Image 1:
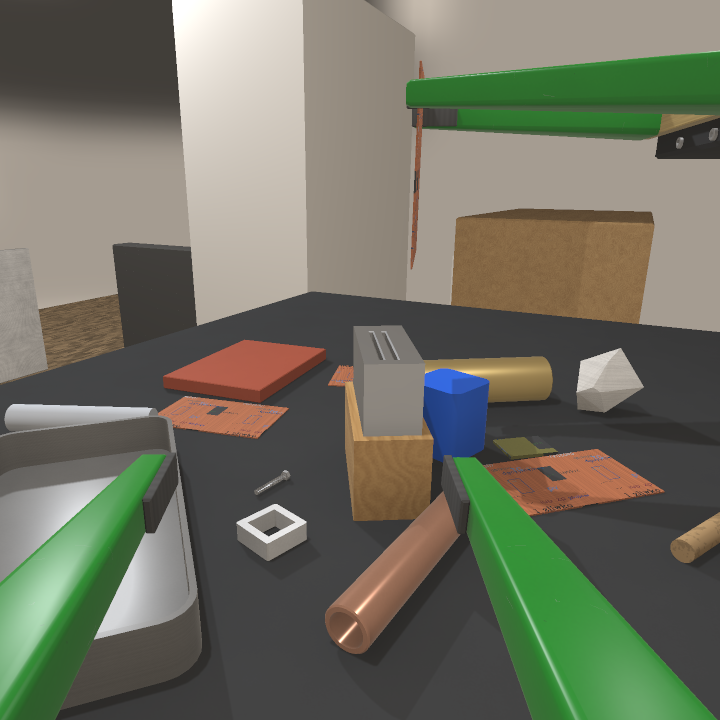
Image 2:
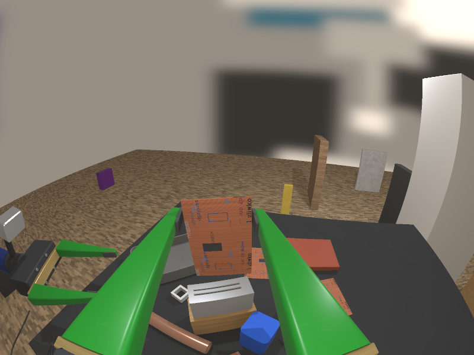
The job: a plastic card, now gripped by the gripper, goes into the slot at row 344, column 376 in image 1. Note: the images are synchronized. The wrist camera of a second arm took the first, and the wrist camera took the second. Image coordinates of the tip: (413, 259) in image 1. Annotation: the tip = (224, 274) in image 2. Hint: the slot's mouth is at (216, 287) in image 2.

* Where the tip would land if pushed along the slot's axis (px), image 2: (224, 298)
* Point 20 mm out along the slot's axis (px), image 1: (376, 306)
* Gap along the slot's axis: 0.0428 m
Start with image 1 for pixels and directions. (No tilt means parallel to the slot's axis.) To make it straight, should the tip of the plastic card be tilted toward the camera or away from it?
The tip should be tilted 3° toward the camera.
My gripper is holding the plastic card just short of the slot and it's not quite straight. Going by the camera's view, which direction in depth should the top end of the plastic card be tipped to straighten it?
Away from the camera
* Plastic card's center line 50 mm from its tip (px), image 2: (219, 236)
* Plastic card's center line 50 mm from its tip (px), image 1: (418, 154)
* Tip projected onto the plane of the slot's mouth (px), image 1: (410, 340)
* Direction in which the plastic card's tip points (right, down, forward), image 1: [-0.01, 0.94, 0.35]
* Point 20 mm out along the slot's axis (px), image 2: (215, 276)
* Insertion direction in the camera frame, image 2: [-0.01, 0.94, 0.34]
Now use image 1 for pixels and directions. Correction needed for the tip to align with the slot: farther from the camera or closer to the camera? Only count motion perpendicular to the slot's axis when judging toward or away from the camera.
Closer
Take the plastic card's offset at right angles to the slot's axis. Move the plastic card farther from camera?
No
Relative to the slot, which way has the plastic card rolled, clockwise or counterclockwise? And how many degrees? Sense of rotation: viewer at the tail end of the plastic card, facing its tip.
Clockwise, 12°
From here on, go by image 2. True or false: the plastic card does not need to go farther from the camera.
False
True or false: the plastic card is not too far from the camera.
True
